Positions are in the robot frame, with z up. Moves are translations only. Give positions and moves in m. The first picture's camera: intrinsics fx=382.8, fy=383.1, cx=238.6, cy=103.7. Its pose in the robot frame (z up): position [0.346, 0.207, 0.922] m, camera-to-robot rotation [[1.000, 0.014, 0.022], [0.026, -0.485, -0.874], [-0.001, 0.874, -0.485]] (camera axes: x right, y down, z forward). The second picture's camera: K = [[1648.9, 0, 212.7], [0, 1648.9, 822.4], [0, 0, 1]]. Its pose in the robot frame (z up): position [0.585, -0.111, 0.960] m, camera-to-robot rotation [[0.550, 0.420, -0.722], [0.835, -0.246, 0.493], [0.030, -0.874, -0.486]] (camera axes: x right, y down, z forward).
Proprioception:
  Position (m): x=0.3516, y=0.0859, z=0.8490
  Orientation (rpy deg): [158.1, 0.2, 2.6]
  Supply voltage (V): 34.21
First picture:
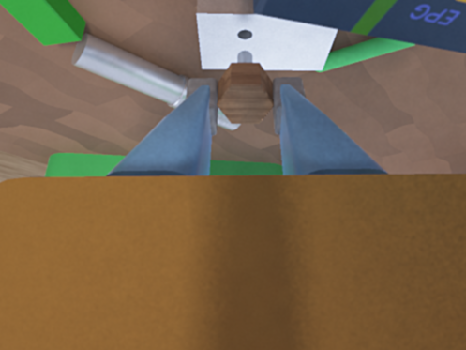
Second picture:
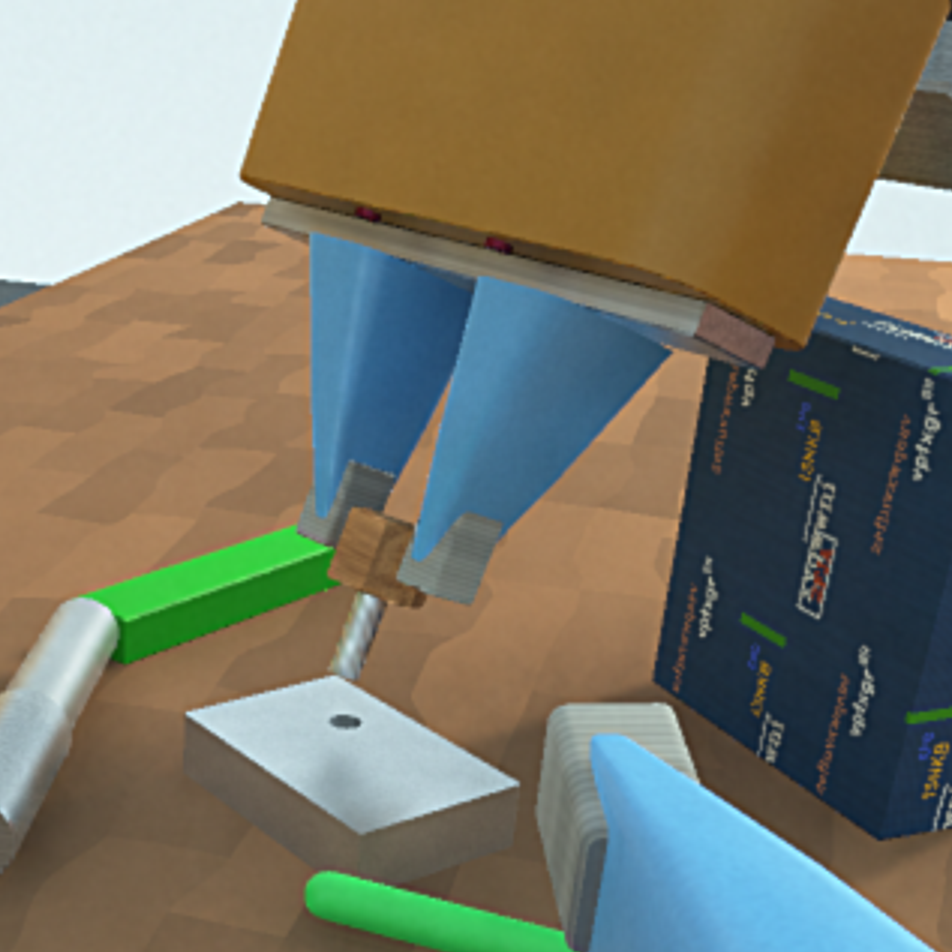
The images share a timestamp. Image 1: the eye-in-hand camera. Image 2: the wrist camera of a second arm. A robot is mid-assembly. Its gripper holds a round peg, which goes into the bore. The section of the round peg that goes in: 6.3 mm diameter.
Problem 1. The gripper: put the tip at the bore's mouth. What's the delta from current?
x=0.0000, y=0.0013, z=-0.0106
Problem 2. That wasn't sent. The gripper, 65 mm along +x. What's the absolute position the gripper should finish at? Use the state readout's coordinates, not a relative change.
x=0.4166, y=0.0859, z=0.8490
